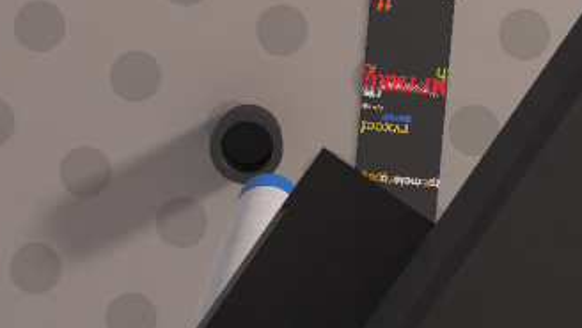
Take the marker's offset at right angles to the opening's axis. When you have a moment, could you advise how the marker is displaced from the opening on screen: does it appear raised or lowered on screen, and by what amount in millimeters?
Lowered, 4.4 mm

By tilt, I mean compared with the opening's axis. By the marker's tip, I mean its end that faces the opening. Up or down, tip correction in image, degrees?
Down 4.5°

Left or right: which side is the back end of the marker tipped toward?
Left

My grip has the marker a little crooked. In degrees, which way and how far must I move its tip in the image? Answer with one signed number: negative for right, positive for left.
3.0°

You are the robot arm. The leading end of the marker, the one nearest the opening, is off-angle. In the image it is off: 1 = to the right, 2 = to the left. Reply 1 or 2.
1

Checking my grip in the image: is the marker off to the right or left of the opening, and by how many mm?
Right, 6.8 mm
